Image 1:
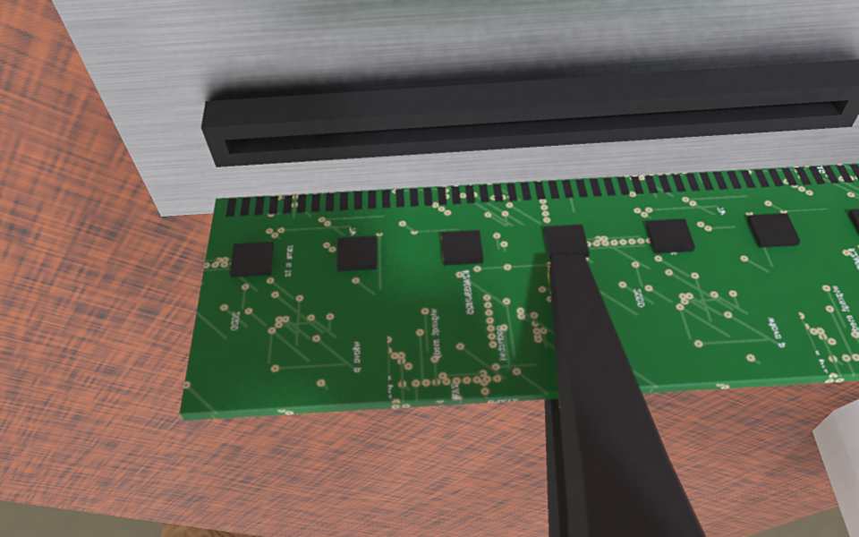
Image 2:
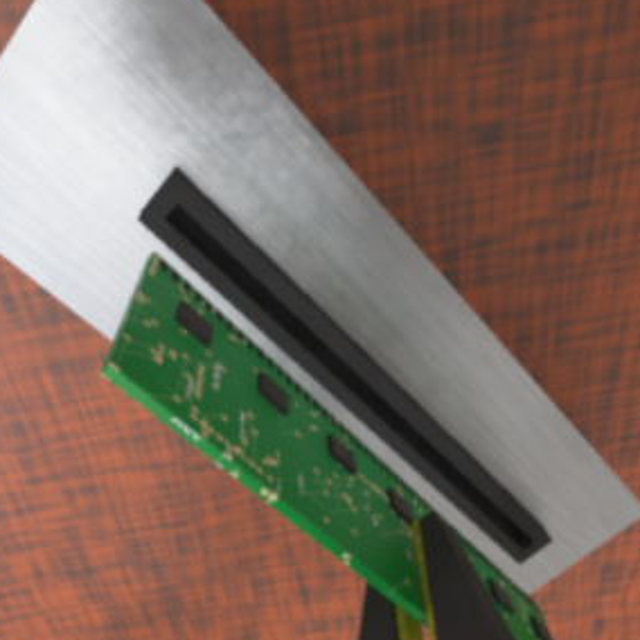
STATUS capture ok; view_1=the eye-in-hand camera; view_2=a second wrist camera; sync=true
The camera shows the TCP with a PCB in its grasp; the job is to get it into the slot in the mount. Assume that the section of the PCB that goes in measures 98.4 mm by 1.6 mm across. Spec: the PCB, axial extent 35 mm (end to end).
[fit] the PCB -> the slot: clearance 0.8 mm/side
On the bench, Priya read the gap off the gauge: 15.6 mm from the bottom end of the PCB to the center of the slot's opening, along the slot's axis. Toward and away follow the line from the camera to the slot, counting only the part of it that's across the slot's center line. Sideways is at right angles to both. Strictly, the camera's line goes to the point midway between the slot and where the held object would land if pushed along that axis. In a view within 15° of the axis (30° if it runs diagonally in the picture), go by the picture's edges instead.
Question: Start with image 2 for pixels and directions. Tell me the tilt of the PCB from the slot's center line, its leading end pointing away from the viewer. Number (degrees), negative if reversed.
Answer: -1.1
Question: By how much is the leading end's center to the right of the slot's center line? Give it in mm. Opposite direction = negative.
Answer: -4.0
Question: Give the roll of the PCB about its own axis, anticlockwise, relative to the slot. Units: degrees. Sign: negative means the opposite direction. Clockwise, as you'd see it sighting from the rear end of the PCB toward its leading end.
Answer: -1.1
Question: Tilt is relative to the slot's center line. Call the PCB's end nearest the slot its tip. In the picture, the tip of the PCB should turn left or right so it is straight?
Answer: left
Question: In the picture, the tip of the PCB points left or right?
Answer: right
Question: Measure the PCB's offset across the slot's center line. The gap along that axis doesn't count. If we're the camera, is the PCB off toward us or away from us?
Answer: away from us
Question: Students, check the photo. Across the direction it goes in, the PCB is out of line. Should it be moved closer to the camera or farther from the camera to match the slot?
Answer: Closer
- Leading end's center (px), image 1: [556, 182]
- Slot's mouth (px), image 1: [535, 127]
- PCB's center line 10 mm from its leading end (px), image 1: [567, 233]
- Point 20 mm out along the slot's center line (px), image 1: [553, 223]
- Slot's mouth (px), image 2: [382, 409]
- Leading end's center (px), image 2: [380, 464]
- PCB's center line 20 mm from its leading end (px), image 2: [399, 540]
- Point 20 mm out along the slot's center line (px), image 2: [406, 464]
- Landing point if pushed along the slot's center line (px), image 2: [364, 421]
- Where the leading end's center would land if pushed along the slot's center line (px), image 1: [541, 108]
